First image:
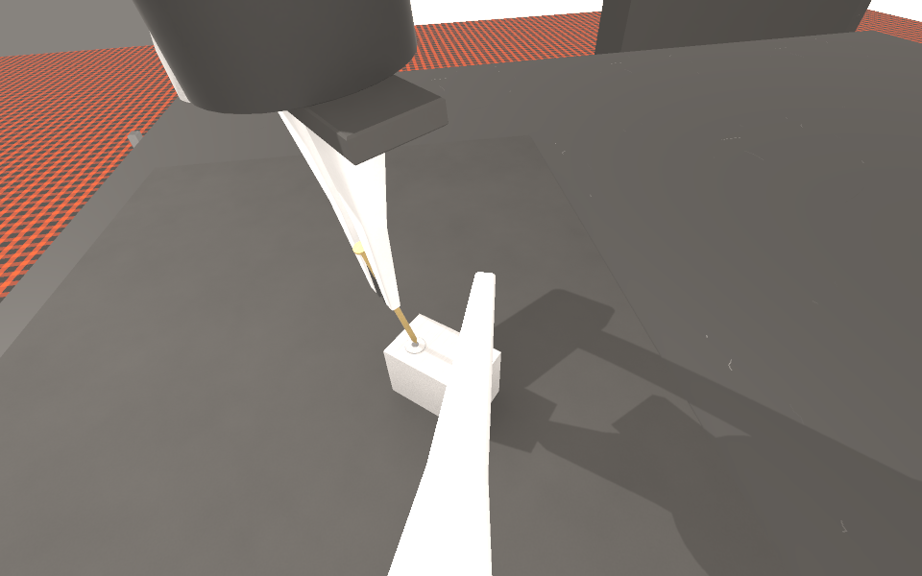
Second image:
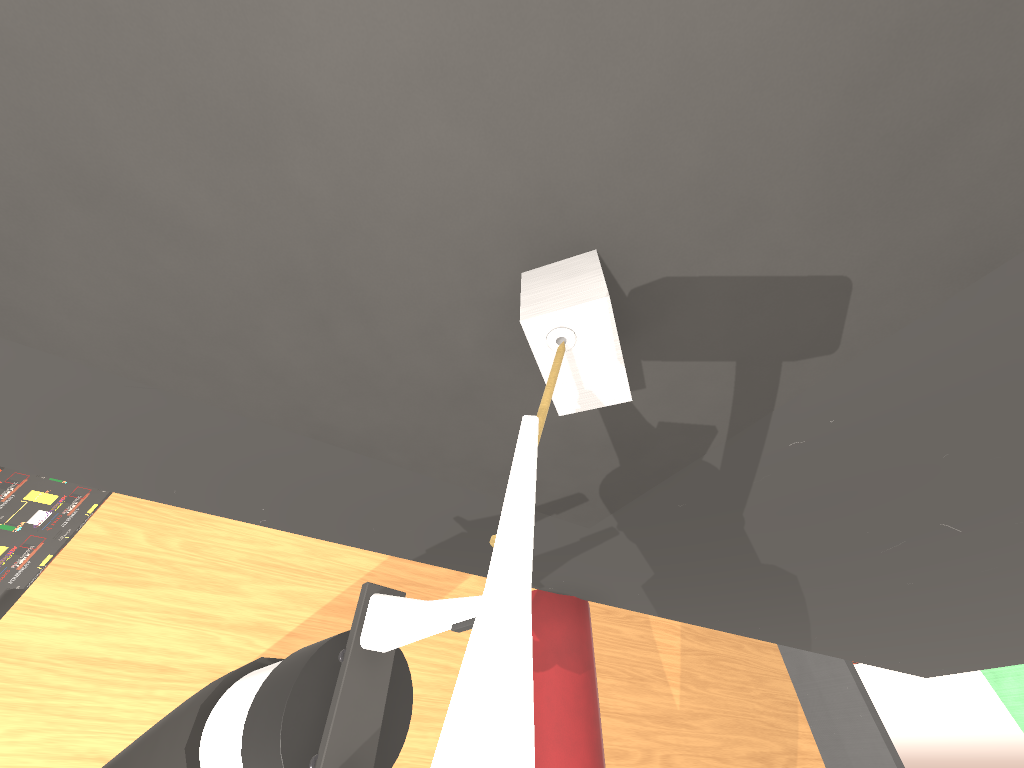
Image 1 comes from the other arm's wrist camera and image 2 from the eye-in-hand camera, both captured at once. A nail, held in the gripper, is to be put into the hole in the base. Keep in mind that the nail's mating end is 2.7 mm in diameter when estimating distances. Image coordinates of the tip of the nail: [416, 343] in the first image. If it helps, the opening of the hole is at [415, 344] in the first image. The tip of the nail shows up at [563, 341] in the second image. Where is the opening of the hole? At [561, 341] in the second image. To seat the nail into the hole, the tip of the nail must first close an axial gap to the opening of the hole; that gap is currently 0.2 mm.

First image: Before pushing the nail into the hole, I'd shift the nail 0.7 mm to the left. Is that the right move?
Not yet. Tilt the nail's back end 12 deg to the right and 8 deg away from the viewer, pivoting on its leading end. Then make that move, and slide it straight in.
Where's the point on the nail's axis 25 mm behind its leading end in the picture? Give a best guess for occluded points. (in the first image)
[400, 315]
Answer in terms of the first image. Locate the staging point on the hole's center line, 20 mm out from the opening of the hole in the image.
[410, 316]
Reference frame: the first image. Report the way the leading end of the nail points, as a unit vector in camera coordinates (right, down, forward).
[0.20, 0.59, 0.78]
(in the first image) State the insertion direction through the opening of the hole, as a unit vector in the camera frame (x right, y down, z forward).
[0.03, 0.73, 0.69]
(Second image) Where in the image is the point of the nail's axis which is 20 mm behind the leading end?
[551, 382]
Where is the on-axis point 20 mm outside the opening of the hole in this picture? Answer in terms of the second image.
[565, 382]
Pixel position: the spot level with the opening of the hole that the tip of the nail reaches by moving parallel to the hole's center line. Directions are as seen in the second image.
[563, 341]
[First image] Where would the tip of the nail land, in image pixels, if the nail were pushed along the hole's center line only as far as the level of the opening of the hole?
[416, 343]
